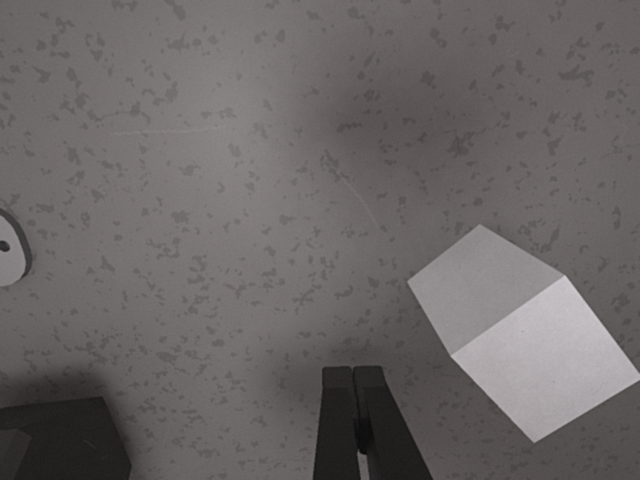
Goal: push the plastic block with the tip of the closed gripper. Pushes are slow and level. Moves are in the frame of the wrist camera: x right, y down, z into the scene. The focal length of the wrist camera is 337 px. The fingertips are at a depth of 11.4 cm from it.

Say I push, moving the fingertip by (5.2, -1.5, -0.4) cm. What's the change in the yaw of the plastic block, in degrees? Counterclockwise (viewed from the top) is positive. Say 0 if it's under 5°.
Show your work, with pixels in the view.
The push goes from (351, 383) to (514, 343).
In the view, it goes mostly right.
The center of mass is at (503, 321). Projected to the push's height, it's at (493, 310).
The push's line passes below the center of mass.
Pushing right, below the center of mass, turns it counterclockwise.
Answer: 48
